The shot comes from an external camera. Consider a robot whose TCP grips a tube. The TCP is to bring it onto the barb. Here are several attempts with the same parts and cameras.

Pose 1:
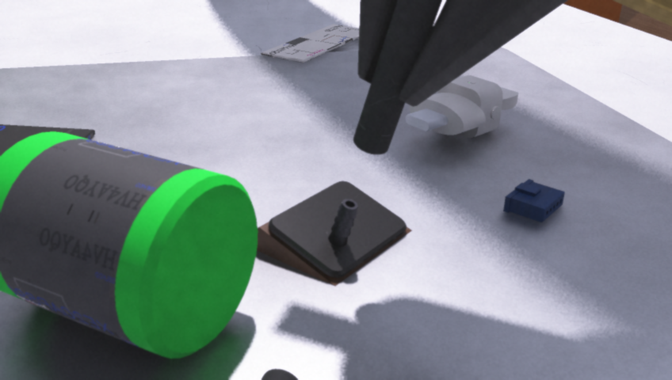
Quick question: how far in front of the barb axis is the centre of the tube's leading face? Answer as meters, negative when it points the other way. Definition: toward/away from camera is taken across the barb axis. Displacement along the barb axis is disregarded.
0.0000
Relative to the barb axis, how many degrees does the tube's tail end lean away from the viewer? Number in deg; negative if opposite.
0
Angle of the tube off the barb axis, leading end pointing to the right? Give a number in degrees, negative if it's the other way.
0
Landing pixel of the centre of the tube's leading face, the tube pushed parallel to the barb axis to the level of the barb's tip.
(350, 204)

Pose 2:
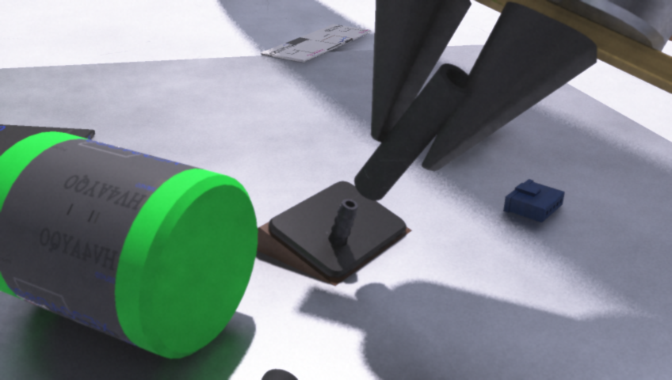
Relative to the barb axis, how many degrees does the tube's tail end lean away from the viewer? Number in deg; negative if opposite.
-8
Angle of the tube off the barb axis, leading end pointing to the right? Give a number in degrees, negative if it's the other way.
-15
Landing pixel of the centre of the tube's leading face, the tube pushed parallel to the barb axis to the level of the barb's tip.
(361, 206)

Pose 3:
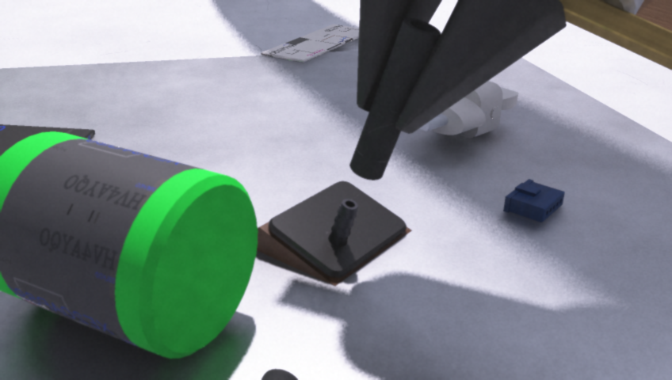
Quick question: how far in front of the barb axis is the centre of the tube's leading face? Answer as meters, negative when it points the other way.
-0.0032
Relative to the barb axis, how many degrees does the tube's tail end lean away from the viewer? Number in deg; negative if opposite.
5
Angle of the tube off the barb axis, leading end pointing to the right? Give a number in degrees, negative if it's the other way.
-2
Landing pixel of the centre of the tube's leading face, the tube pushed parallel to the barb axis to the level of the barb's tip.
(355, 199)

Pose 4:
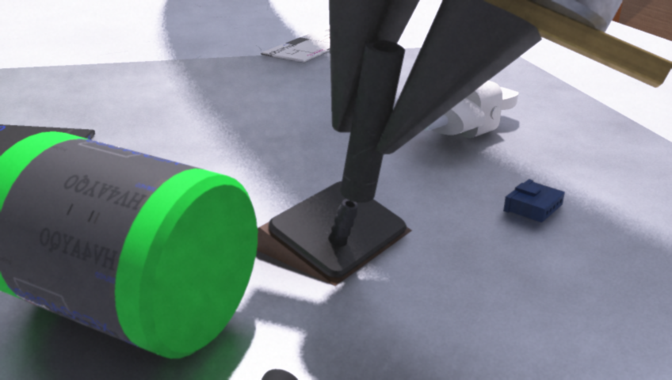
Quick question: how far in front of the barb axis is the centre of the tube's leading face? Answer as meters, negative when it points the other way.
0.0006
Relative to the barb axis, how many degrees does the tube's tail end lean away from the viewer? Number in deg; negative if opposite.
2
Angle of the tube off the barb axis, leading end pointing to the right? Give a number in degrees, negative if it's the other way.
7
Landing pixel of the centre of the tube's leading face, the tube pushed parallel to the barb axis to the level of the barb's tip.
(352, 206)

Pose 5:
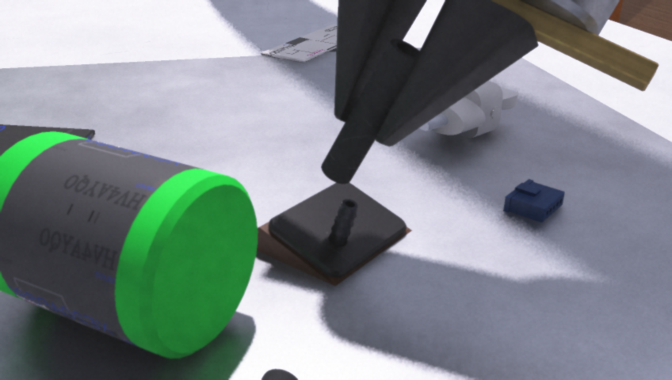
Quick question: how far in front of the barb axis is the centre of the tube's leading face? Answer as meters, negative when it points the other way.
-0.0099
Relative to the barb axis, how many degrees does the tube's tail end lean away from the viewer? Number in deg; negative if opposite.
2
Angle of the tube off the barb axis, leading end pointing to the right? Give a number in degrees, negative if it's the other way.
-11
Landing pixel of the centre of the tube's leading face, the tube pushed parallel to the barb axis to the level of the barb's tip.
(334, 179)

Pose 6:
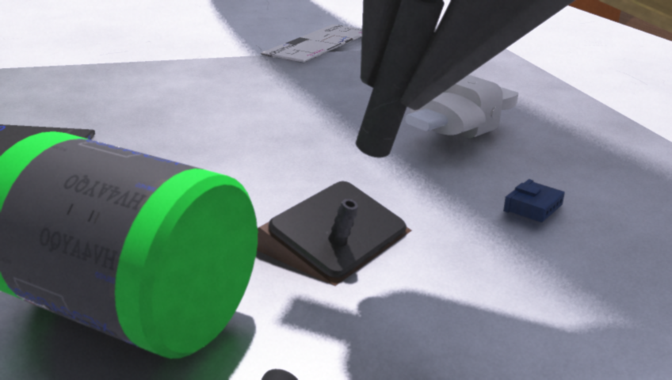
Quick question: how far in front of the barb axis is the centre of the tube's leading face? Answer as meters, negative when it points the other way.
-0.0021
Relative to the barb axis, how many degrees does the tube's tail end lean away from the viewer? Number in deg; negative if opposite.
0
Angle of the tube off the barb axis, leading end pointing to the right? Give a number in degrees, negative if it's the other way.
0
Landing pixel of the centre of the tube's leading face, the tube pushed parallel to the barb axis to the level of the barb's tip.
(354, 201)

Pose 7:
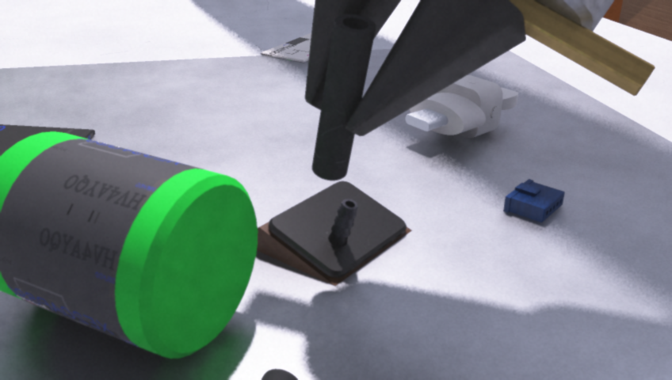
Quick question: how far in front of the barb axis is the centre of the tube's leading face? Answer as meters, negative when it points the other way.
0.0024
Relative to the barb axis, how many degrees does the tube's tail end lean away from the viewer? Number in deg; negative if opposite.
-2
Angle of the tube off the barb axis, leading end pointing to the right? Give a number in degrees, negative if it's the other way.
6
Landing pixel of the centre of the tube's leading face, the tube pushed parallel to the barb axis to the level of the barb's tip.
(320, 199)

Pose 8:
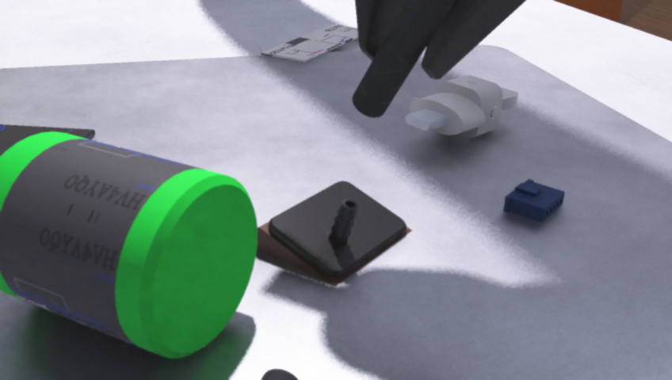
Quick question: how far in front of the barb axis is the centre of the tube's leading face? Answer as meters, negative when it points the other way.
-0.0093
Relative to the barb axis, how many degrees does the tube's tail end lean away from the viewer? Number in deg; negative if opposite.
-13
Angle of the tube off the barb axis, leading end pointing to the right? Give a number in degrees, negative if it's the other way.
-10
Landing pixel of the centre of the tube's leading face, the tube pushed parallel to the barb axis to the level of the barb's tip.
(342, 183)
